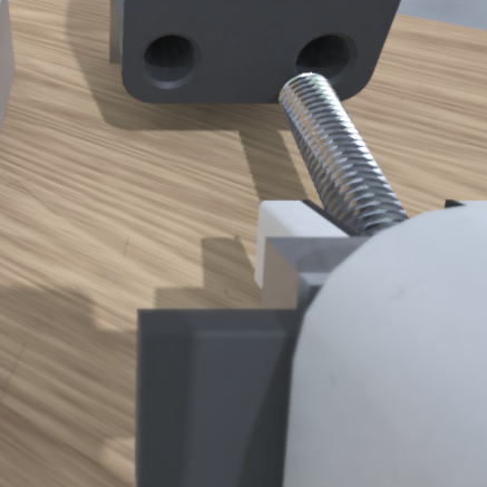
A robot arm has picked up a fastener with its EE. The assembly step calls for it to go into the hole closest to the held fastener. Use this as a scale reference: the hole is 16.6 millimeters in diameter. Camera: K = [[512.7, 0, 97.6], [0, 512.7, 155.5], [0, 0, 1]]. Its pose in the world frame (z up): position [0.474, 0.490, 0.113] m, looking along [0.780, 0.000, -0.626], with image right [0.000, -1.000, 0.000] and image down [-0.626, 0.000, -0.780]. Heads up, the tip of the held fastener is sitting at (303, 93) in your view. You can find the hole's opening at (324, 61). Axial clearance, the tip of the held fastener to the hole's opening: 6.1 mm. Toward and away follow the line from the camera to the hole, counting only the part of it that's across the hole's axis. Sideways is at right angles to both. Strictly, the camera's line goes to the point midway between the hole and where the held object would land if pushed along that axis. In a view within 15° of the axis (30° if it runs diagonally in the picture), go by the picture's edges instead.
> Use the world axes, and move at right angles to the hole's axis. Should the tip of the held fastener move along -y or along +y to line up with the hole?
-y

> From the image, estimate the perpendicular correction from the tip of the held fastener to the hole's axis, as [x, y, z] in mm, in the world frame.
[0.0, -6.5, 7.7]

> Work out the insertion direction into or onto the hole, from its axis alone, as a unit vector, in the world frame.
[1.00, 0.00, 0.00]

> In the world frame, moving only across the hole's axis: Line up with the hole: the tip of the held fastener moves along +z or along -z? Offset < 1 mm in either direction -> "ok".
+z
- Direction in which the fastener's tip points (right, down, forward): [0.03, -0.64, 0.77]
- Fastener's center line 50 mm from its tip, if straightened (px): (370, 205)
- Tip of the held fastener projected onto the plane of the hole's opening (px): (297, 83)
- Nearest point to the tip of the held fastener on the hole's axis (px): (331, 71)
